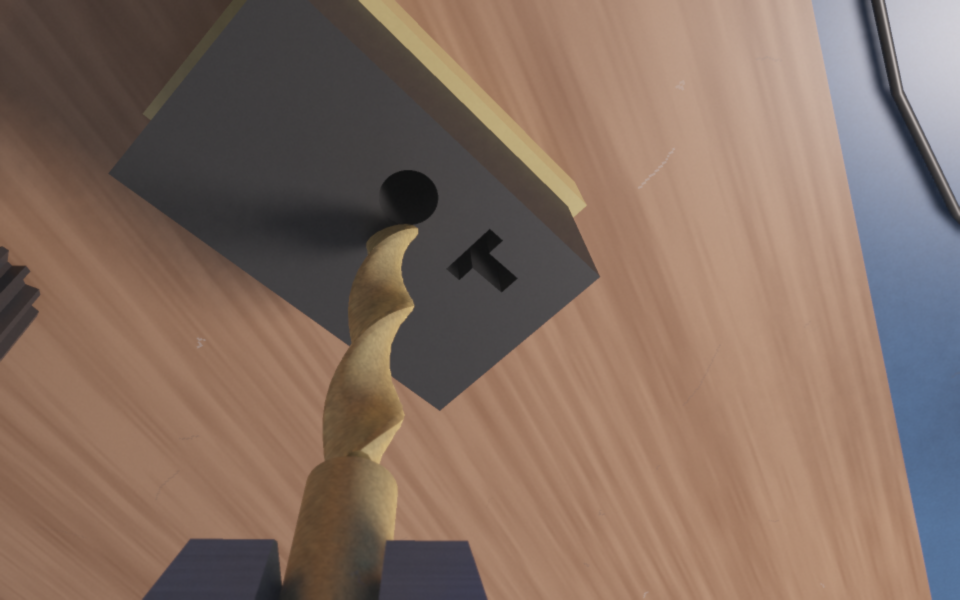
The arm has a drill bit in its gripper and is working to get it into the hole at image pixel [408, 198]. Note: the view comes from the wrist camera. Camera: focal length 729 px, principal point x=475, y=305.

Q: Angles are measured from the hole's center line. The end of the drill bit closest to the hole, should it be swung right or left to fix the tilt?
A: It should be swung left.
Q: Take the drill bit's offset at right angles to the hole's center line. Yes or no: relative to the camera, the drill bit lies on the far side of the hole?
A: Yes
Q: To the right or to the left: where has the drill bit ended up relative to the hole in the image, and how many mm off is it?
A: To the left, 2.1 mm
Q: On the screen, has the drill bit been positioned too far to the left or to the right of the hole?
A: It has been positioned too far to the left.
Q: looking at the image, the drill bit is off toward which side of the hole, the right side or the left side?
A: the left side
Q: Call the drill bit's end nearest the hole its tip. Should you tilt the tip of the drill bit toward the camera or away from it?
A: away
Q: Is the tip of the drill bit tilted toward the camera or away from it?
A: toward
